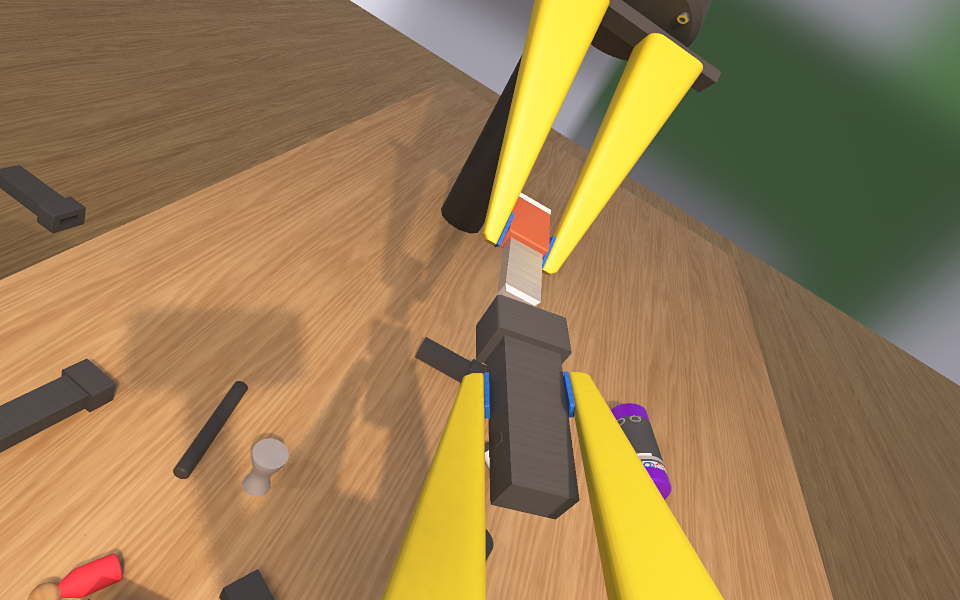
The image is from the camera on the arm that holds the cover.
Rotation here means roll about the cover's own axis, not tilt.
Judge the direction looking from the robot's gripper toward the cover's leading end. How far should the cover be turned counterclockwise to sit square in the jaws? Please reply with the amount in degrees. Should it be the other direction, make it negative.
+26.7

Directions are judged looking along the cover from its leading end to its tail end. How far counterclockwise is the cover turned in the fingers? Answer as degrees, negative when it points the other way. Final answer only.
+26.7

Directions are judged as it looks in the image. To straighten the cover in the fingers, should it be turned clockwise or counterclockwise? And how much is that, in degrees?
Counterclockwise, 26.7°
